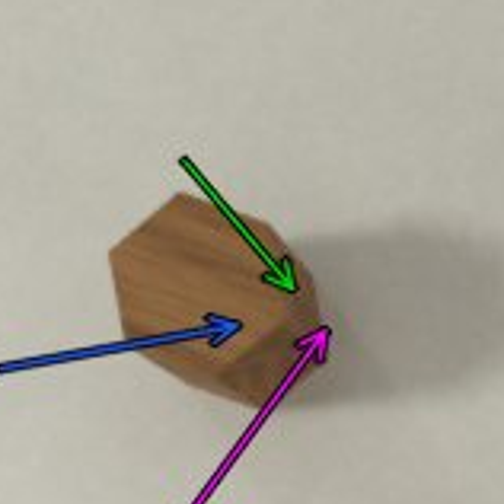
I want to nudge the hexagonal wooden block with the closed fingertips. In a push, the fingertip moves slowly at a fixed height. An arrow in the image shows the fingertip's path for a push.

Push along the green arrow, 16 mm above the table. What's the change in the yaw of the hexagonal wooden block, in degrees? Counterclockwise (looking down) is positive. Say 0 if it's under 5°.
-52
